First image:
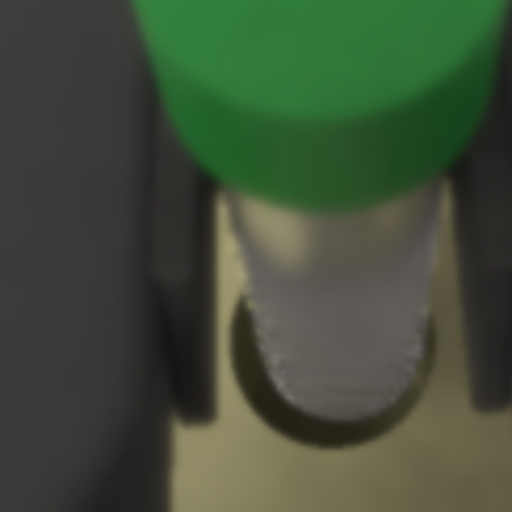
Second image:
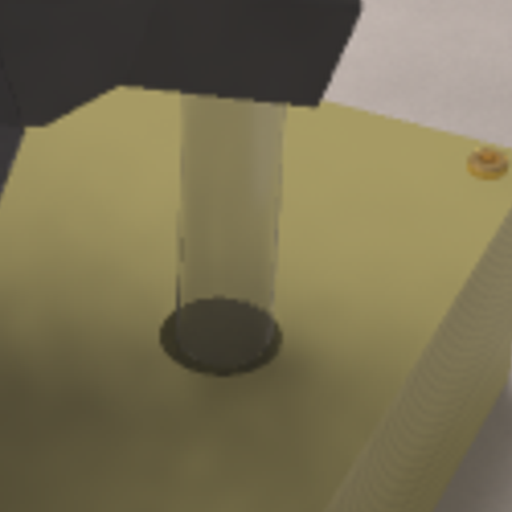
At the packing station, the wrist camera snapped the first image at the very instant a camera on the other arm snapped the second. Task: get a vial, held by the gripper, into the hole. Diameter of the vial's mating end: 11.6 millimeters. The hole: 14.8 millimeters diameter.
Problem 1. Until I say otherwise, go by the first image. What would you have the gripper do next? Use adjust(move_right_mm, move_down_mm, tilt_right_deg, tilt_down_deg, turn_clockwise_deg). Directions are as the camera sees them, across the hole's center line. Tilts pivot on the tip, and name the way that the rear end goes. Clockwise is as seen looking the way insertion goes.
adjust(-0.7, 0.1, 0, 0, 0)
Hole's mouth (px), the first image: [332, 339]
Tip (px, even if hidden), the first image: [342, 337]
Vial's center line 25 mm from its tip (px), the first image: [337, 260]
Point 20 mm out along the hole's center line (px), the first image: [327, 281]
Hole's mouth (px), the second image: [220, 336]
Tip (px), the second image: [223, 338]
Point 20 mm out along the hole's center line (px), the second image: [227, 204]
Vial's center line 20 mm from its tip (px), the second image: [229, 206]
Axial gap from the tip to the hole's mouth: 0 mm
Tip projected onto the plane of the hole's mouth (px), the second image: [223, 339]
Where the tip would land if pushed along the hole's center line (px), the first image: [342, 338]
